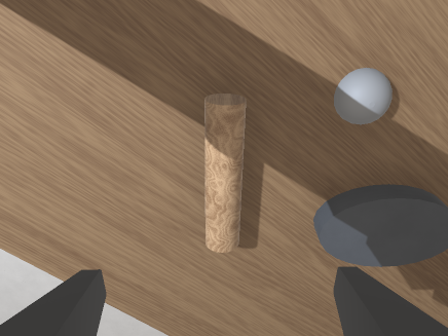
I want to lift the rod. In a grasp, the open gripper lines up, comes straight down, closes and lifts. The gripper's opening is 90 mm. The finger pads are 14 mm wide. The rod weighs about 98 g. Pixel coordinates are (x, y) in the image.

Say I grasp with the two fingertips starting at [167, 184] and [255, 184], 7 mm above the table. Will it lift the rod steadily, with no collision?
Yes
